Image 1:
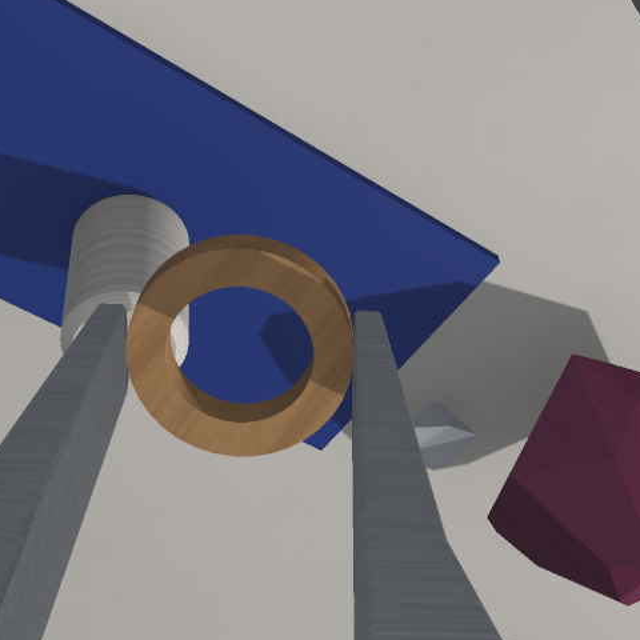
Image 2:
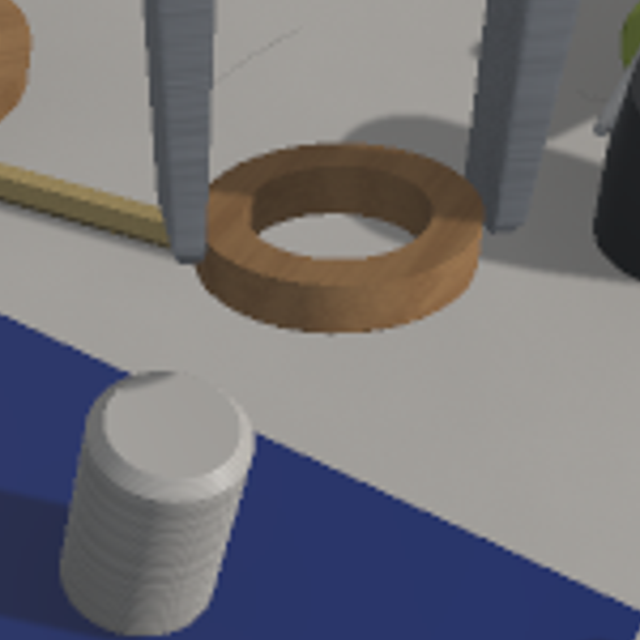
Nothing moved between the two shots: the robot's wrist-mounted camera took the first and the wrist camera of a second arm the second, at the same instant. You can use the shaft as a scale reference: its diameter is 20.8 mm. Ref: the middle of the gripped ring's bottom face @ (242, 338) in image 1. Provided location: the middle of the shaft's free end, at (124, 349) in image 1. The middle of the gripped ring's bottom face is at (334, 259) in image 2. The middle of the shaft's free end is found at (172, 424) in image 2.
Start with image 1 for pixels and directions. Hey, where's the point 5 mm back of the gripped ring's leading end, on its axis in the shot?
(240, 352)
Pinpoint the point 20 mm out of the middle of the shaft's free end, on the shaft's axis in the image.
(118, 433)
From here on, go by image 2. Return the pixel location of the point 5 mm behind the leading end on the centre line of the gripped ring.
(337, 222)
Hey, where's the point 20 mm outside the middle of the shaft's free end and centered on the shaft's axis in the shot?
(199, 308)
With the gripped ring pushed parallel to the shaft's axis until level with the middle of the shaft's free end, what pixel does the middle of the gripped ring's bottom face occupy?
(309, 340)
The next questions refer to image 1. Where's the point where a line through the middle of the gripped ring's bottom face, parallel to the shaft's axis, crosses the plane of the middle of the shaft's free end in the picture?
(240, 283)
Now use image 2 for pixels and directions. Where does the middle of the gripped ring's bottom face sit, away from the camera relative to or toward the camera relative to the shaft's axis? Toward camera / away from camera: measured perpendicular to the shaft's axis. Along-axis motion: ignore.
Away
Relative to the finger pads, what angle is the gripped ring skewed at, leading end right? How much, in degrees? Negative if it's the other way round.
0
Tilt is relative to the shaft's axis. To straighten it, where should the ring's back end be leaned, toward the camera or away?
It should be leaned toward the camera.
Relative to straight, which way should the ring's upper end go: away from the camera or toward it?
Its upper end should go toward the camera.
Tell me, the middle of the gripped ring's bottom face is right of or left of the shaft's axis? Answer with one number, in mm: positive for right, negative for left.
13.6
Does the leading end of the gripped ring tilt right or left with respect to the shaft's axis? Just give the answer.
Right
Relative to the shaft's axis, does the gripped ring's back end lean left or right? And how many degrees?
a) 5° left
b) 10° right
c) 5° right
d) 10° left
d
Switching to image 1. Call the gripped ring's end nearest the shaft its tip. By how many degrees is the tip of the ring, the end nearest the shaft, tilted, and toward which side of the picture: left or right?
6° to the right
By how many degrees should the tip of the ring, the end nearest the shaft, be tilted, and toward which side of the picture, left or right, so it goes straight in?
6° to the left
